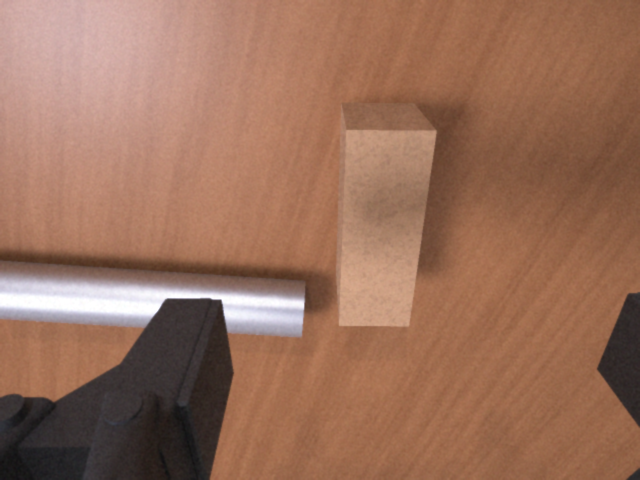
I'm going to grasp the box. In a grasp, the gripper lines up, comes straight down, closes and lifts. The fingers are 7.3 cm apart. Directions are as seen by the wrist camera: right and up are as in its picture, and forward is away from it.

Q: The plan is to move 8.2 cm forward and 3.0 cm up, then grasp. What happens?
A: It's held firmly, and lifts cleanly.
